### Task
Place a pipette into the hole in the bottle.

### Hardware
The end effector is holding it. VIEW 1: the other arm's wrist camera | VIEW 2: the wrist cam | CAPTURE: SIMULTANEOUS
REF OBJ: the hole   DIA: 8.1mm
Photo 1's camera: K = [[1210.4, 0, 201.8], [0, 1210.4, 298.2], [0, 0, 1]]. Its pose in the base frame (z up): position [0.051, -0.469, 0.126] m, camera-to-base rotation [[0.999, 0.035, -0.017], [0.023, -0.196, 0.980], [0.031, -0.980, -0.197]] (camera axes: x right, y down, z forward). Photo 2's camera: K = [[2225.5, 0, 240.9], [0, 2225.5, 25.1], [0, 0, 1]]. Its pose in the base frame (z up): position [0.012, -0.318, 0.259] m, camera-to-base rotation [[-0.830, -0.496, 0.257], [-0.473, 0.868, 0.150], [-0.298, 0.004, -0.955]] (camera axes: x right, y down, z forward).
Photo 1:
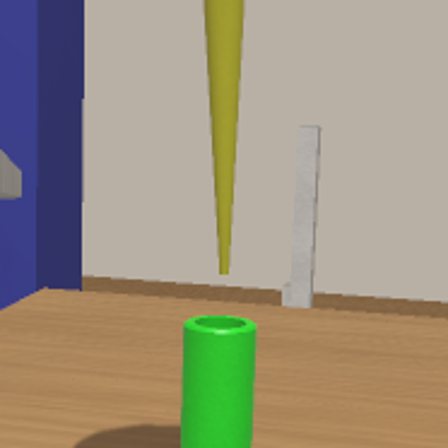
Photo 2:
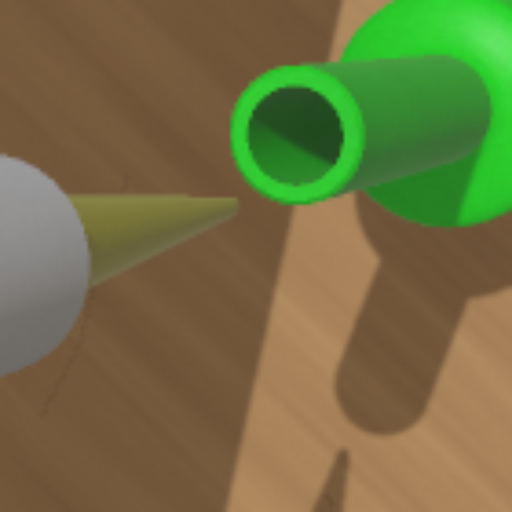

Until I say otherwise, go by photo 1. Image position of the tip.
[224, 274]
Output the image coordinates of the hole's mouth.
[220, 322]
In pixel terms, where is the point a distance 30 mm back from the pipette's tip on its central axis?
[224, 82]
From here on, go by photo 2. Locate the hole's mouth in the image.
[294, 135]
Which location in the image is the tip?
[230, 206]
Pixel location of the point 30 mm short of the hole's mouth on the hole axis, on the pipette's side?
[173, 158]
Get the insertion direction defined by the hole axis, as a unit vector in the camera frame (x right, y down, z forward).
[0.30, 0.00, 0.95]
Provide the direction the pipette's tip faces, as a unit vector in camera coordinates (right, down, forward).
[0.25, 0.02, 0.97]
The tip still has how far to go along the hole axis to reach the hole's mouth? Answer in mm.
6.5 mm
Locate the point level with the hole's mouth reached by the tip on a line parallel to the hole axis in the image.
[254, 200]
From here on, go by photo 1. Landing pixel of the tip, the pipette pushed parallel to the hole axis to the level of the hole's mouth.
[222, 314]
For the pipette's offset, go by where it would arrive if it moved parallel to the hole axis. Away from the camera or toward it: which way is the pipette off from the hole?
away
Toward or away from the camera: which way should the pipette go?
Toward the camera
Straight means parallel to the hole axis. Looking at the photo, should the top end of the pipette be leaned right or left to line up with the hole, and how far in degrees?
Right, 2°
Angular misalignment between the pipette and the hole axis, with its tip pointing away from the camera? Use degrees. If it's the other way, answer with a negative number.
+3
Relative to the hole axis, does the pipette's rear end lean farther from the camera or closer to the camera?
Closer
